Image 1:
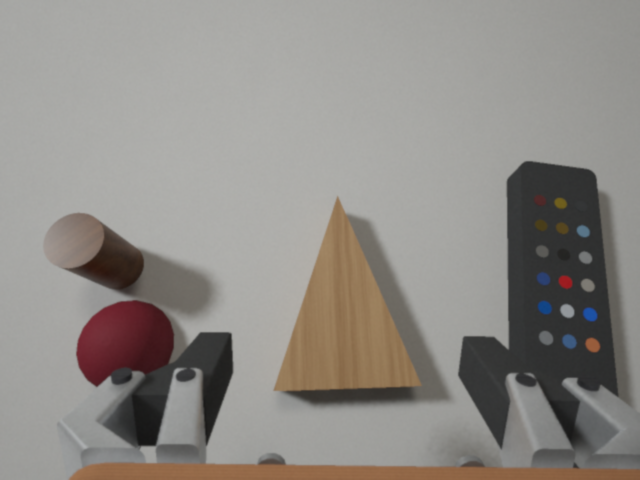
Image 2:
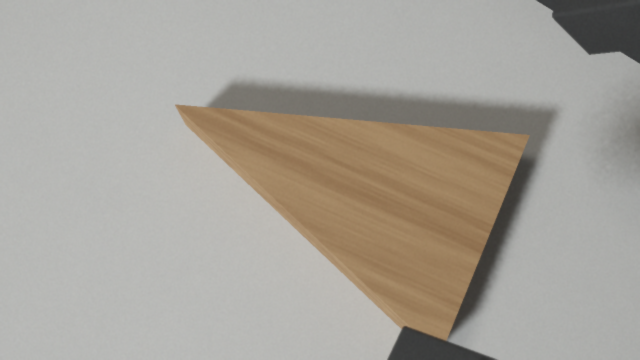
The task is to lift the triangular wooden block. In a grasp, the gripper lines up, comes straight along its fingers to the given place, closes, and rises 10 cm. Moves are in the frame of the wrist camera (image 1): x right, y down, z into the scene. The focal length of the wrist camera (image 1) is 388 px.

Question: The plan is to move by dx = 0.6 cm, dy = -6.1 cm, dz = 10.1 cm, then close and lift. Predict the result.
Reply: The fingers miss it, and close on air.

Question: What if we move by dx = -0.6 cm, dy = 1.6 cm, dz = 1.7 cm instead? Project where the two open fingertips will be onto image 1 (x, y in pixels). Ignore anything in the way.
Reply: (226, 385) and (425, 387)

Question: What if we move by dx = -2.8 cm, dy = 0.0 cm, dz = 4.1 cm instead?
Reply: (187, 324) and (356, 326)

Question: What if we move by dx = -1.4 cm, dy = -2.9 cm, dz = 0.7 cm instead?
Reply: (194, 258) and (409, 261)

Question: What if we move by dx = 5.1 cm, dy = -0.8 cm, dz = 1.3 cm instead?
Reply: (390, 319) and (595, 322)
